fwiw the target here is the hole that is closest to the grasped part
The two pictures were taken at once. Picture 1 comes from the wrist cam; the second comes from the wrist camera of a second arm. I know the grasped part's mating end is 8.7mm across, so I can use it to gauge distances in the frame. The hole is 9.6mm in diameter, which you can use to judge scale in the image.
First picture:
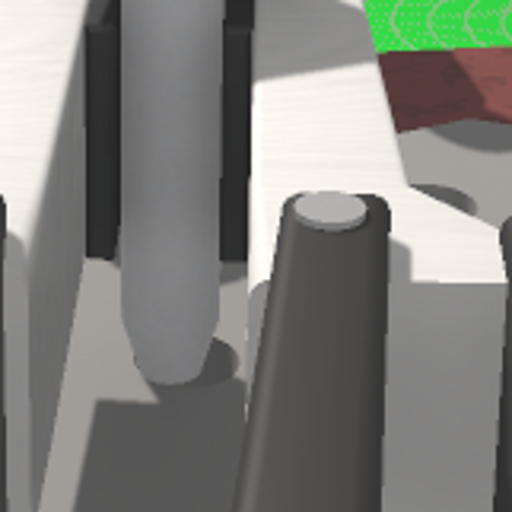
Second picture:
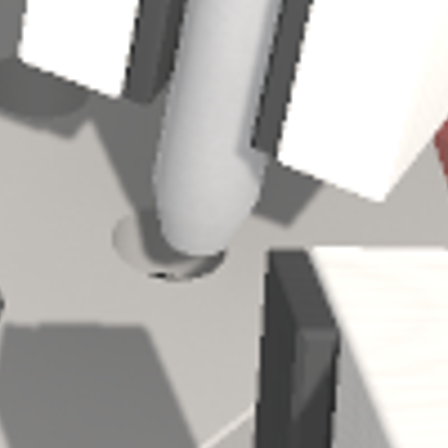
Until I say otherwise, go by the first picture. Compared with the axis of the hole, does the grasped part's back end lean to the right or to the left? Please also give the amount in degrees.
left, 2 degrees

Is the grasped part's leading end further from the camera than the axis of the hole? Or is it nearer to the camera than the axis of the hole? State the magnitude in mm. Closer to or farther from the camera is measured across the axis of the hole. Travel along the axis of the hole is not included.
nearer, 2 mm

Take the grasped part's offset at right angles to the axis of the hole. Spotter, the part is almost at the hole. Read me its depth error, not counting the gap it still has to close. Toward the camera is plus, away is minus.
+2 mm
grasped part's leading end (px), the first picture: [170, 367]
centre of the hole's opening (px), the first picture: [187, 359]
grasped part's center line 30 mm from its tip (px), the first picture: [172, 55]
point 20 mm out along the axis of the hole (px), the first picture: [197, 158]
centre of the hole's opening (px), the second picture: [169, 243]
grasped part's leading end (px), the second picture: [195, 233]
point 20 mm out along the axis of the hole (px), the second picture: [201, 45]
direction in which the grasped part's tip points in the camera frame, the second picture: [-0.08, 0.77, 0.63]
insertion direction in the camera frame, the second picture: [-0.06, 0.79, 0.61]
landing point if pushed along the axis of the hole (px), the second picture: [195, 236]
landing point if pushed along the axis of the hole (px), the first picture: [169, 370]
